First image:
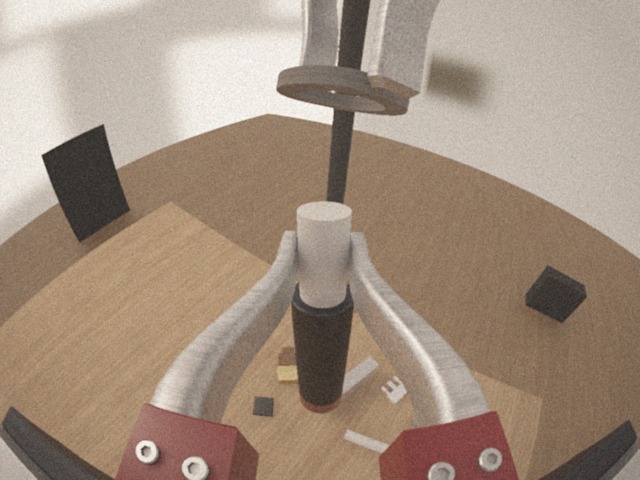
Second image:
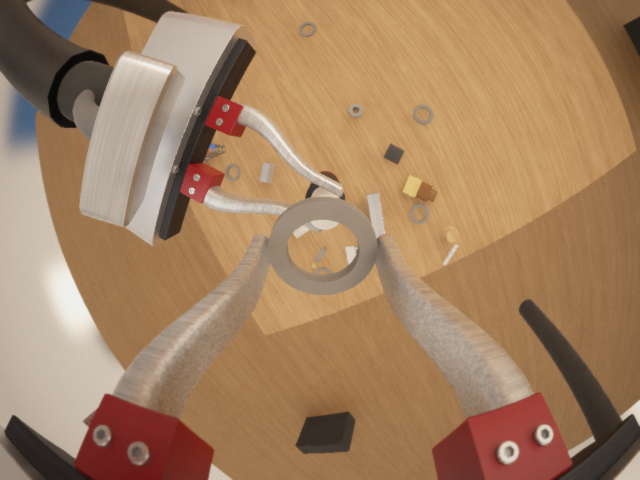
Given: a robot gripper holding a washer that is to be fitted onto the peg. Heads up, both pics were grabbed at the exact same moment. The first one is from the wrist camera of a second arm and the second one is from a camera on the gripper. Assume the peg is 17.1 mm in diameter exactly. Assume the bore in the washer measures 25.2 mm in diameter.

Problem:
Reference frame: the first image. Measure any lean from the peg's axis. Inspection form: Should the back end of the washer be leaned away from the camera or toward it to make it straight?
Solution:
The back end should be leaned 5° toward the camera.
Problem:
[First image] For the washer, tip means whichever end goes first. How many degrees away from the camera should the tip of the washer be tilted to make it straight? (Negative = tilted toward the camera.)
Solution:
5°
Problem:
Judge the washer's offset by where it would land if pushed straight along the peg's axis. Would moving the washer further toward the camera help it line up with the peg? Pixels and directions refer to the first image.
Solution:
Yes
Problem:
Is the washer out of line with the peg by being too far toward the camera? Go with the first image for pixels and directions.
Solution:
No
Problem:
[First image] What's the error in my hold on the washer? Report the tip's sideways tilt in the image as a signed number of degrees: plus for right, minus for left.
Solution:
-8°
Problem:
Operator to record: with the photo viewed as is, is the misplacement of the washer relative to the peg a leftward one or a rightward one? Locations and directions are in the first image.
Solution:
Rightward
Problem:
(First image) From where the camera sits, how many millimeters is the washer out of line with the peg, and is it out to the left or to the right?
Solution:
4.3 mm, to the right
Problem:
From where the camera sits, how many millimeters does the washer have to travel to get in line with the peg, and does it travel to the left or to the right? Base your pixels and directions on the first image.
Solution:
4.3 mm, to the left
